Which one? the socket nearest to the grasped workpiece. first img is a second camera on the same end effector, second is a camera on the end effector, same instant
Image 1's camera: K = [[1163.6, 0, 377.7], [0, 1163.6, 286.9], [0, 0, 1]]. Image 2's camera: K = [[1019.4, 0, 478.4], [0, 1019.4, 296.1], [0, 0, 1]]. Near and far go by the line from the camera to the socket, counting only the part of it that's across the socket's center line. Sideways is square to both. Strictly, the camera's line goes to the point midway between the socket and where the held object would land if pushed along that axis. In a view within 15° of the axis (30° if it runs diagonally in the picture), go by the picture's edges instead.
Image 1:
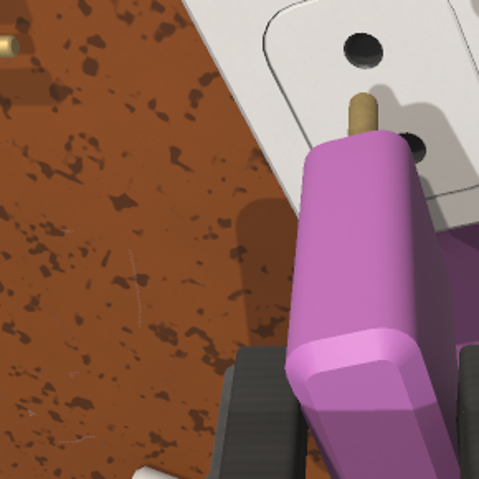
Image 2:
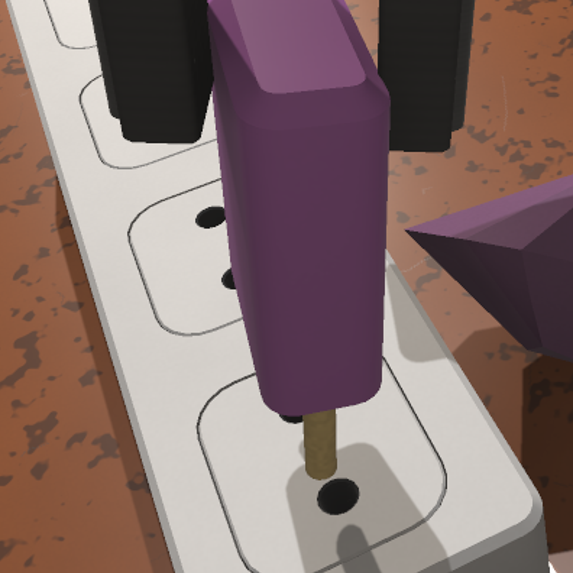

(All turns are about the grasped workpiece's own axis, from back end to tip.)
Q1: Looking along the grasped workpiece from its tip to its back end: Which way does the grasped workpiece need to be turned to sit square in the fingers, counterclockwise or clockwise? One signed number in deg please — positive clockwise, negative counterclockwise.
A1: -15
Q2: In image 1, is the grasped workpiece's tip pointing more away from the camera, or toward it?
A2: away
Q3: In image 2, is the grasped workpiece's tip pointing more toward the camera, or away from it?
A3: away
